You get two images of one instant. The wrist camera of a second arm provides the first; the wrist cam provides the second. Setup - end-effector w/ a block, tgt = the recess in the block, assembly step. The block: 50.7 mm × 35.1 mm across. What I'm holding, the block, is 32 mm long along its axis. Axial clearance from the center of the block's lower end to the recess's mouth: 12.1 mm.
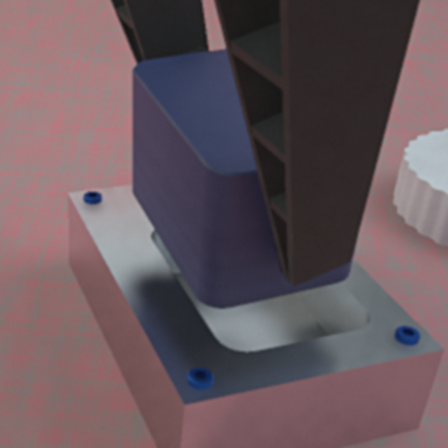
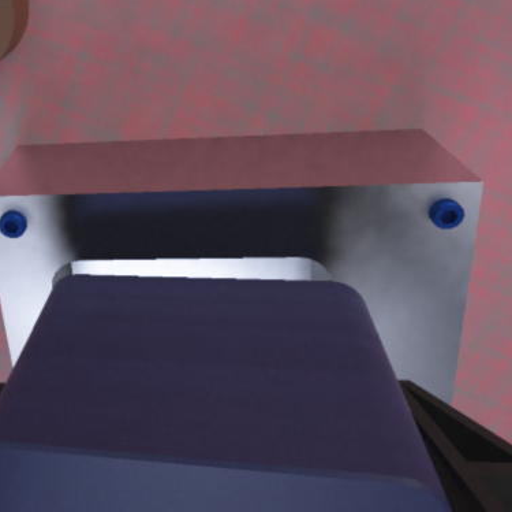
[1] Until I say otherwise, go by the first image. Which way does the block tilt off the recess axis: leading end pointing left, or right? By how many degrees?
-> Right, 1 deg

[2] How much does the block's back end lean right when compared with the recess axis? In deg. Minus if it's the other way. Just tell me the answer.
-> -1

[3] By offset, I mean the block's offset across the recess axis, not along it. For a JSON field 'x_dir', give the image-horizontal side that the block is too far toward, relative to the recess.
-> left

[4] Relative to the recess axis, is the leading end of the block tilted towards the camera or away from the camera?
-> Away

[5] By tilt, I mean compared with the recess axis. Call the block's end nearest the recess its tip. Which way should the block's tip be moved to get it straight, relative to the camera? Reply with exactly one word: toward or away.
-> toward
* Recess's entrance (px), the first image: [252, 272]
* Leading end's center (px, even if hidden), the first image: [233, 228]
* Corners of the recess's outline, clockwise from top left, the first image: [144, 228], [271, 209], [381, 325], [228, 356]
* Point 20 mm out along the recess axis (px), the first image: [263, 199]
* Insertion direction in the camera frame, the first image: [-0.03, 0.84, 0.55]
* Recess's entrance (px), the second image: [190, 339]
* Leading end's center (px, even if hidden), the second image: [203, 366]
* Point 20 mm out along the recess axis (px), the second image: [193, 433]
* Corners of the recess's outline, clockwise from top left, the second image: [47, 261], [333, 256], [326, 412], [70, 408]
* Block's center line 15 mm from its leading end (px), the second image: [200, 446]
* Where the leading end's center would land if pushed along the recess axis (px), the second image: [200, 316]
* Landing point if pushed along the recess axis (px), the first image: [228, 271]
